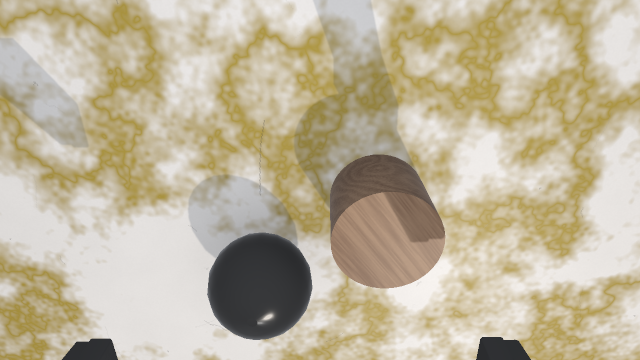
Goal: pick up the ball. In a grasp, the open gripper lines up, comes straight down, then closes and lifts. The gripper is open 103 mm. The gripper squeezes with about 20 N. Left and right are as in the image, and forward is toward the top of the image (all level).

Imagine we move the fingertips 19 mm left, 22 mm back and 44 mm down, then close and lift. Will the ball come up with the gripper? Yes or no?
Yes
